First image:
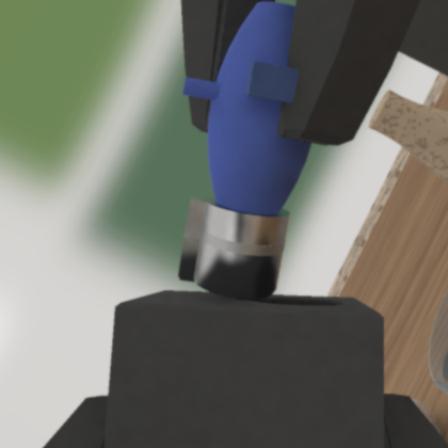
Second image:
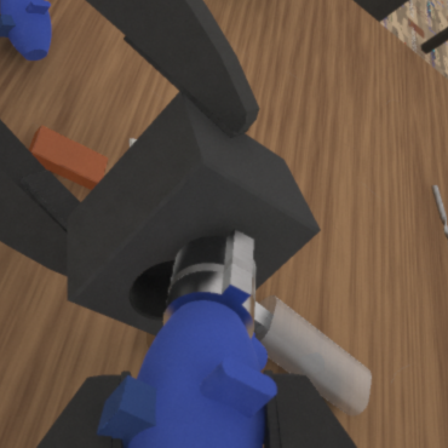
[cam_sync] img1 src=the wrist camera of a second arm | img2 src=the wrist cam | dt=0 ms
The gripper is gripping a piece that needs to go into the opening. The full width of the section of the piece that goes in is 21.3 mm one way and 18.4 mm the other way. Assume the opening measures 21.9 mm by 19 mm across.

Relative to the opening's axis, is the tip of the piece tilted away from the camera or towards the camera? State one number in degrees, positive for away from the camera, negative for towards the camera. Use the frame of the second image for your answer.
6
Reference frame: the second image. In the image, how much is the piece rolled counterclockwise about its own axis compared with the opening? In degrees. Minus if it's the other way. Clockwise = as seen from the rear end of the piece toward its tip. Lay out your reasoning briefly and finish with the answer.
Across its tip, its midline runs from (182, 248) to (247, 283)
Matched to the opening, that would run from (186, 244) to (243, 286)
So it's rolled about 10° counterclockwise
Answer: 10
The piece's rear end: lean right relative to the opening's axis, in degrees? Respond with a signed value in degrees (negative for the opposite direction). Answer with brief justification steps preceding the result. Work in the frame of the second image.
Tip at (215, 266)
30 mm back along its center line: (201, 380)
If it were straight, that would be at (248, 383)
The difference has a component of 45.0 px left
At about 5.47 px/mm, that's 45.0 / 5.47 = 8.2 mm
Its rear end leans asin(8.2 / 30) = 16° that way, so its tip points right
Answer: -16
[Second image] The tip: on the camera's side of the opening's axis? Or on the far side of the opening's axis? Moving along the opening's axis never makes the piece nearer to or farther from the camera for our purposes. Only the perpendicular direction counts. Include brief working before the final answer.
The second image: tip at (215, 266), opening at (171, 291)
The first image: tip at (234, 283), opening at (297, 301)
Let g be the gap along the axis, d the offset away from the second image's camera, and s the offset to the right in the second image
s ≈ 11.1 mm
In the second image it looks -3.3 mm out along the axis: 0.75 g + 0.66 d - 0.03 s = -3.3
In the first image it looks 3.1 mm out along the axis: 1.0 g + 0.06 d + 0.05 s = 3.1
Solving: g = 3.0 mm, d = -7.9 mm
Answer: Camera's side
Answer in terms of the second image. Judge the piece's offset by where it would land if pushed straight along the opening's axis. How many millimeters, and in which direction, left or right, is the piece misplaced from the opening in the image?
11.1 mm, right
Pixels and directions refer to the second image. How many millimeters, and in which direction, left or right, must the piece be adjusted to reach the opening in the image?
11.1 mm, left
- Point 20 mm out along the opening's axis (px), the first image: (299, 206)
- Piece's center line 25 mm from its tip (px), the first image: (253, 170)
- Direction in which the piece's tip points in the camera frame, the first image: [-0.17, 0.98, 0.10]
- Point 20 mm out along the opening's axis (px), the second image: (185, 364)
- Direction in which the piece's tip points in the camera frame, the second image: [0.10, -0.49, 0.87]
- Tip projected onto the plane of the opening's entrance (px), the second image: (212, 256)
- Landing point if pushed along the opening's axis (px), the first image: (233, 298)
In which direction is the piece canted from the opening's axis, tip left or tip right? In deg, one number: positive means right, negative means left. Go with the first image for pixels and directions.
-8
